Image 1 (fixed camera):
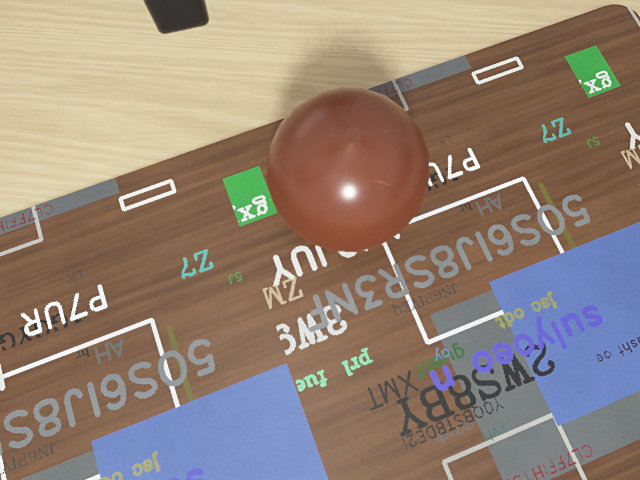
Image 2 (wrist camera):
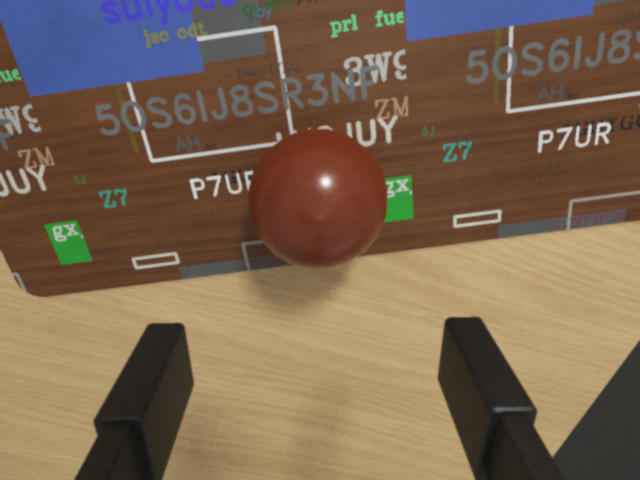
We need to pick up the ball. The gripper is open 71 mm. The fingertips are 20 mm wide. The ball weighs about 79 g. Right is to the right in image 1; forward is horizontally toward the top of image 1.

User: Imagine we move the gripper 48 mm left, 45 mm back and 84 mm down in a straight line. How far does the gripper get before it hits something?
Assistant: About 76 mm
